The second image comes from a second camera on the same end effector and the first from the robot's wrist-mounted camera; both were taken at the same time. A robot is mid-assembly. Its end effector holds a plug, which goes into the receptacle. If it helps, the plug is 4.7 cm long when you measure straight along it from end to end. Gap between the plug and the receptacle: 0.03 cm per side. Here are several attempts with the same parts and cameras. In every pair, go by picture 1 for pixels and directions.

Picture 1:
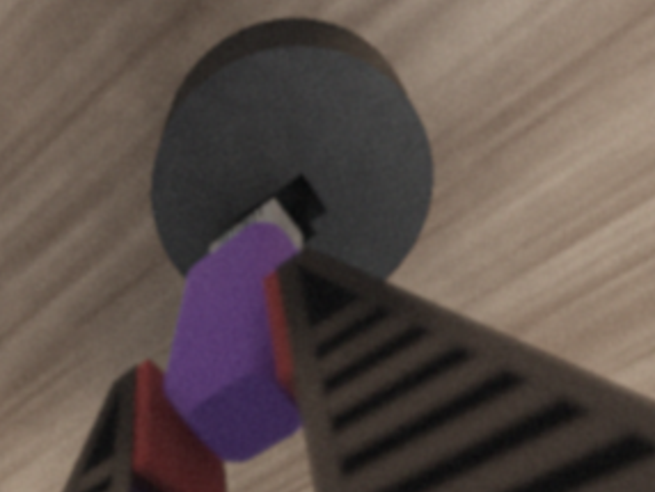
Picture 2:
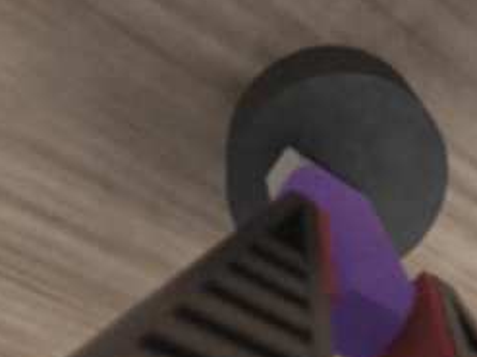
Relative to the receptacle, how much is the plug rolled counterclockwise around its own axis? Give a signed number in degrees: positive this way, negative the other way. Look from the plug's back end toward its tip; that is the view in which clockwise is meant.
2.0
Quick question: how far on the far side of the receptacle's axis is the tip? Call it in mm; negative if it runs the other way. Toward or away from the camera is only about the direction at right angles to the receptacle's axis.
2.5
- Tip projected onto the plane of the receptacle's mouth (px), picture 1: (254, 233)

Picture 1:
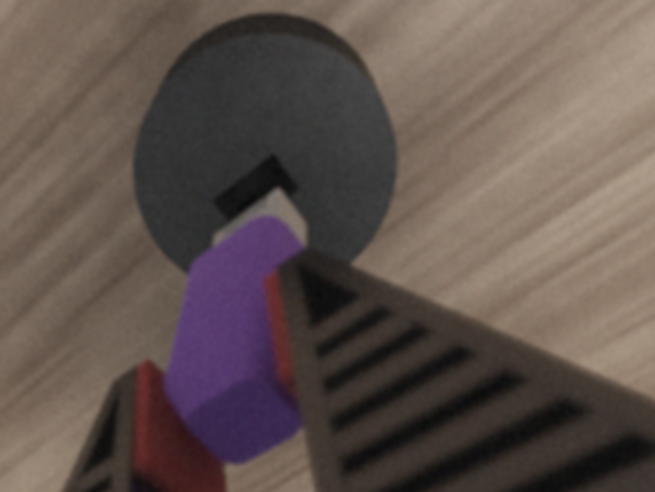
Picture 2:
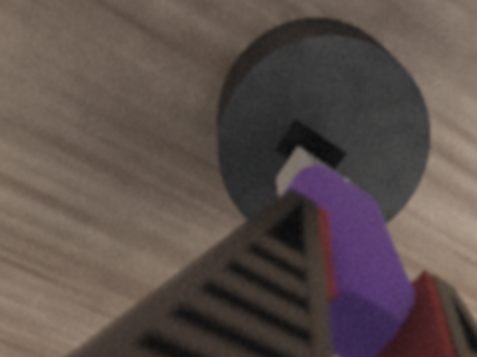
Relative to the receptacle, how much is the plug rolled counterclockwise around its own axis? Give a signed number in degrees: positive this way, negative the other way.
0.0
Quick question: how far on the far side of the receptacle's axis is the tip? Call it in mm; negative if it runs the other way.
1.1
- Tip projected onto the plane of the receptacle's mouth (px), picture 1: (261, 202)

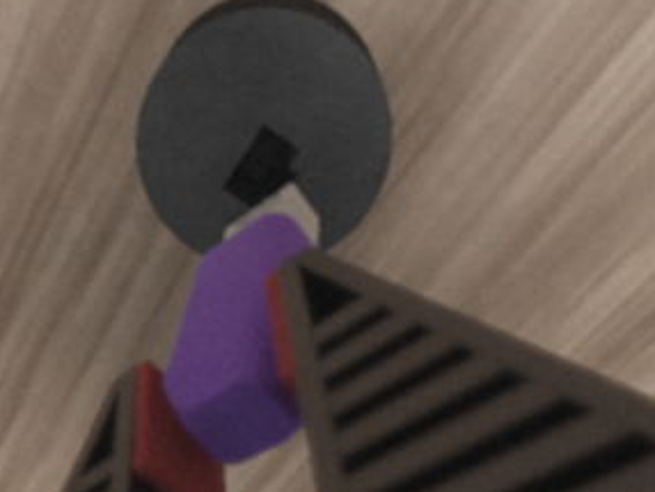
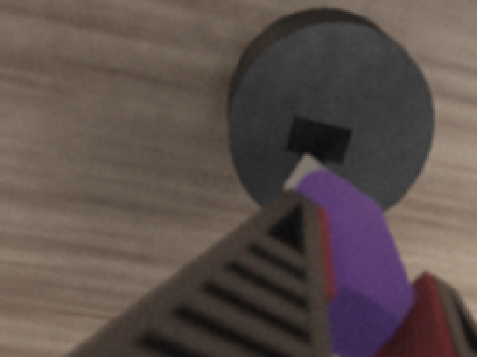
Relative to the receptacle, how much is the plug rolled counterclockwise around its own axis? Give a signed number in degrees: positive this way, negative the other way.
-19.2
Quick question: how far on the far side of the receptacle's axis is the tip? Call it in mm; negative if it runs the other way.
2.2
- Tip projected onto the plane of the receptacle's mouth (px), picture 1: (274, 183)

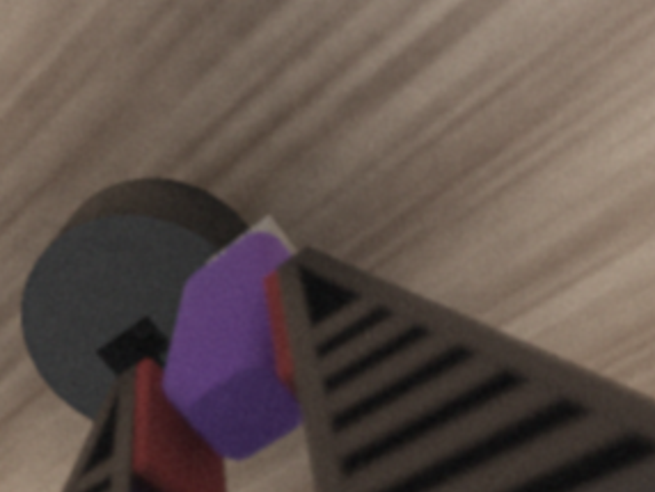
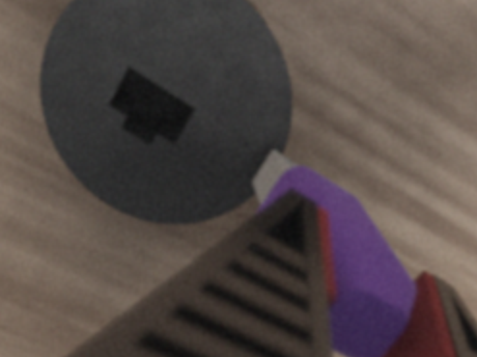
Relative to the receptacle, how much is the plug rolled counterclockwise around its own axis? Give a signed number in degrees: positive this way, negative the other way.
0.0
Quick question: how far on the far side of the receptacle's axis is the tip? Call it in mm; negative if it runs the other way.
-22.6
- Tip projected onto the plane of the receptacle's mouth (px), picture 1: (251, 253)

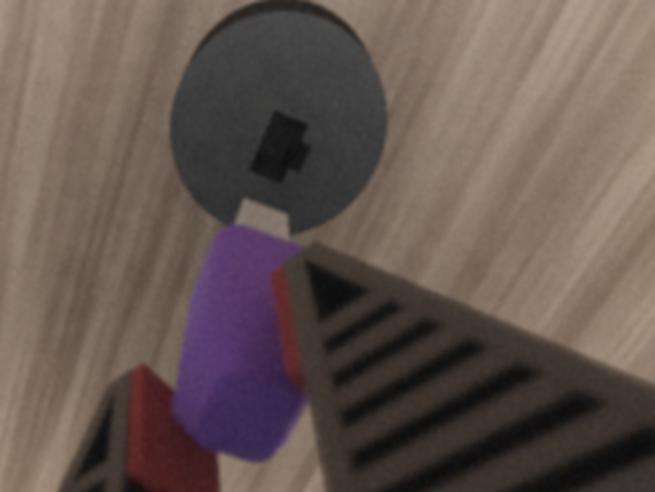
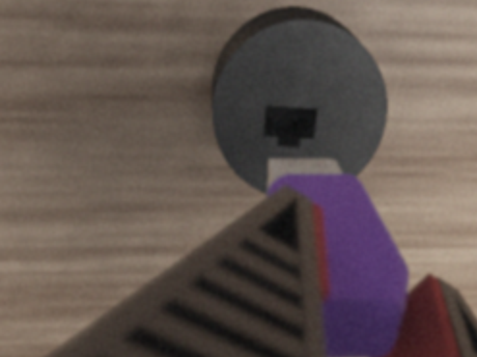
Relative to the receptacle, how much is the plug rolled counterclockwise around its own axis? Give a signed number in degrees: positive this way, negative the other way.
1.8
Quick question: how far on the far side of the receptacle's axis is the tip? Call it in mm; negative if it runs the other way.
1.8
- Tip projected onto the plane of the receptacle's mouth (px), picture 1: (256, 157)

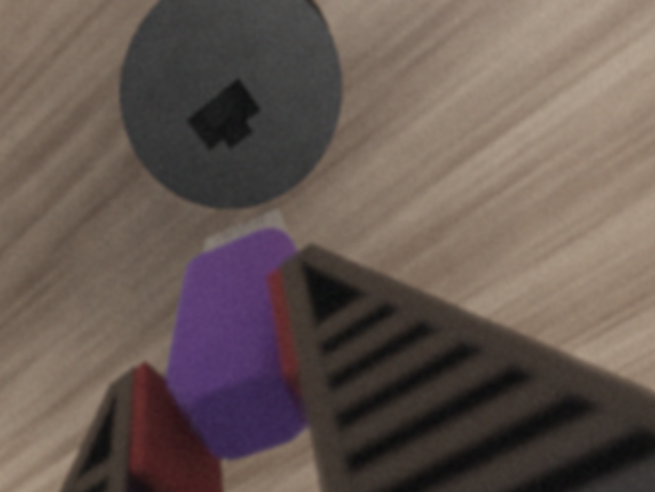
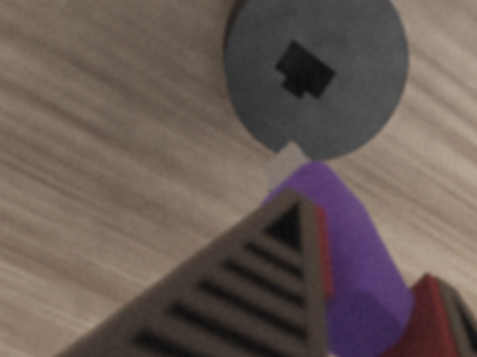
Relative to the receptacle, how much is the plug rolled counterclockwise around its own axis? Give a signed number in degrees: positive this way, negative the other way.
-13.2
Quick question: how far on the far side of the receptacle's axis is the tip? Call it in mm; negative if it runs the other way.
7.6
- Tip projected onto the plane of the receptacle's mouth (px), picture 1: (255, 161)
